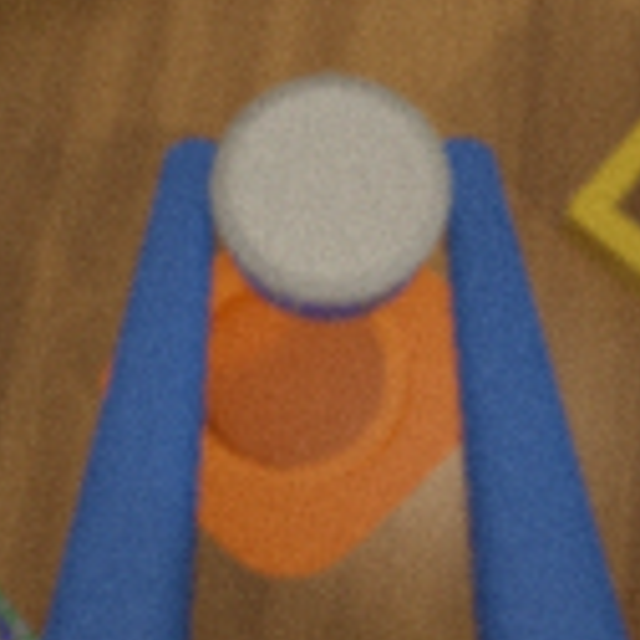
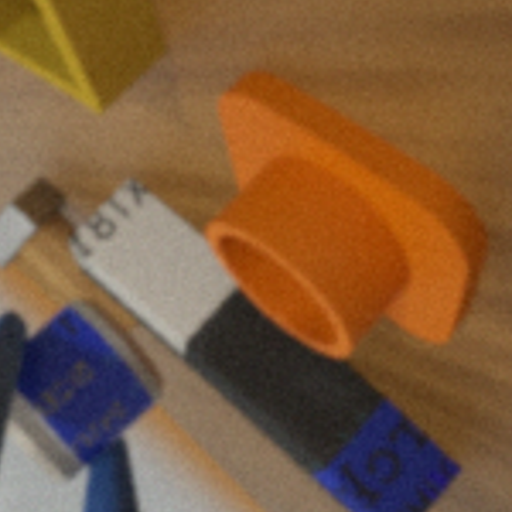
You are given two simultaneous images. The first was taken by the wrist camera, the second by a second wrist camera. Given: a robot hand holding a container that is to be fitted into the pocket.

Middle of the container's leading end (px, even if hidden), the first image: (328, 227)
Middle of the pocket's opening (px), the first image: (285, 372)
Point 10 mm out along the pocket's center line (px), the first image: (275, 367)
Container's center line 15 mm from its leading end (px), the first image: (329, 204)
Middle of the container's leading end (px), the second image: (125, 341)
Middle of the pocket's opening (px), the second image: (276, 291)
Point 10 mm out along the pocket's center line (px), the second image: (239, 332)
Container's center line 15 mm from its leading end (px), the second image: (65, 395)
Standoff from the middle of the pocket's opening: 23.3 mm
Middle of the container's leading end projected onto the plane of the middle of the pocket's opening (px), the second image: (209, 253)
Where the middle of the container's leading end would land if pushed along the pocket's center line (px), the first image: (344, 257)
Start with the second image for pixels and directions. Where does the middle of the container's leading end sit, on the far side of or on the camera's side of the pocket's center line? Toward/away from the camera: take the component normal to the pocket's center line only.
Far side
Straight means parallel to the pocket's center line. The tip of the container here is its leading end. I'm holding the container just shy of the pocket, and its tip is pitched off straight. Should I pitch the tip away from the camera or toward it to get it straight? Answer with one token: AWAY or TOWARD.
TOWARD
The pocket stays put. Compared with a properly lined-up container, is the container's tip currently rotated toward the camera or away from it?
The tip is rotated 3° away from the camera.
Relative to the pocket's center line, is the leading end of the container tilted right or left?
Right
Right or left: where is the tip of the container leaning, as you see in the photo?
right
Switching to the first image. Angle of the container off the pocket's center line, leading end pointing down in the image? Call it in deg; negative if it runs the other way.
-1
